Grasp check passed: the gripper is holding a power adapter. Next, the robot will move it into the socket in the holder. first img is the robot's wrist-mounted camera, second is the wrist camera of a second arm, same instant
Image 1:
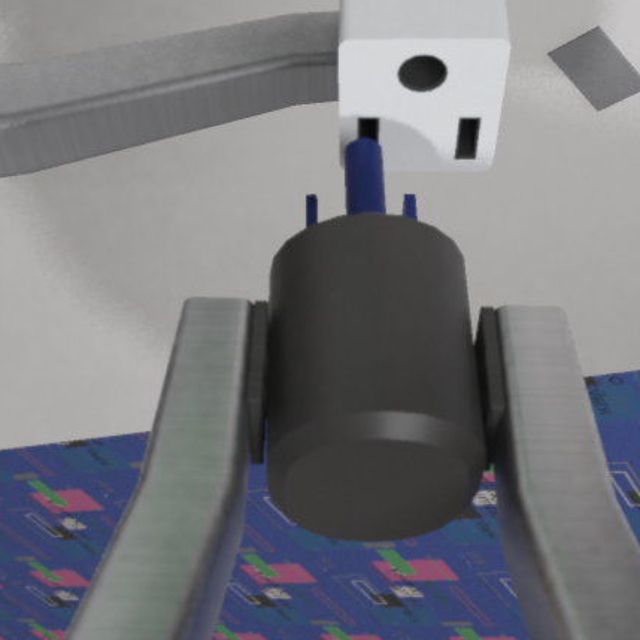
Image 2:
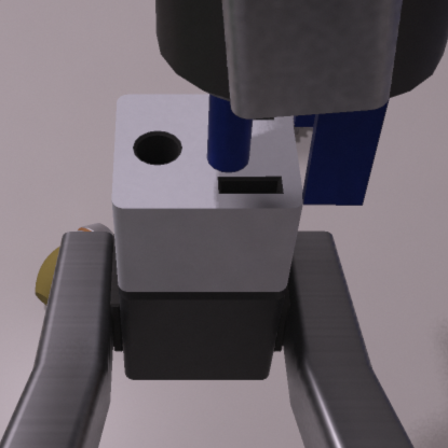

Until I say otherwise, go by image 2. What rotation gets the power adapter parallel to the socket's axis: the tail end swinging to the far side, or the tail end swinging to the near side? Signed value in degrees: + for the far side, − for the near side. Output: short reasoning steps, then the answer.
If it were straight, the power adapter would be seen about 45° from end-on
It's seen about 47° from end-on
Its tail end leans 47 - 45 = 2° to the far side, so its tip points to the near side
So: -2

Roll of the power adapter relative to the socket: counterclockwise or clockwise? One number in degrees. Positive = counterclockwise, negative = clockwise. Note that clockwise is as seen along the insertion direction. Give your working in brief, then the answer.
Across its tip, its midline runs from [207, 161] to [353, 162]
Matched to the socket, that would run from [207, 162] to [352, 161]
So it's rolled about 2° clockwise
So: -2

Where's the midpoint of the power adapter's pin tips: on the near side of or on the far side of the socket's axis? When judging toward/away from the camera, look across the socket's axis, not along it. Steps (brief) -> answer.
Image 2: tip at [280, 161], socket at [205, 147]
Image 1: tip at [361, 181], socket at [419, 109]
Let g be the gap along the axis, d the offset away from image 2's camera, and s the offset to the right in image 2
s ≈ 8.9 mm
In image 2 it looks -1.2 mm out along the axis: 0.72 g + 0.69 d - 0.04 s = -1.2
In image 1 it looks -7.8 mm across the axis (right is positive): 0.98 d - 0.21 s = -7.8
Solving: g = 4.6 mm, d = -6.1 mm
So: near side

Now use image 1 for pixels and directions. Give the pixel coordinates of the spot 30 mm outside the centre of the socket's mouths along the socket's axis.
[427, 305]

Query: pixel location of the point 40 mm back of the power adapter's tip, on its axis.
[373, 456]

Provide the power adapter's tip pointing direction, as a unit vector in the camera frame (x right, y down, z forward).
[0.00, -0.82, 0.57]

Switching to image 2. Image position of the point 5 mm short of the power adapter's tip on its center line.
[284, 128]

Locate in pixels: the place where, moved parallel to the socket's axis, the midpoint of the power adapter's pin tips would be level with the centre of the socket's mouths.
[275, 190]

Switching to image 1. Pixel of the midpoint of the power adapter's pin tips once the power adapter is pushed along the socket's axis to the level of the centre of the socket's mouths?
[361, 154]
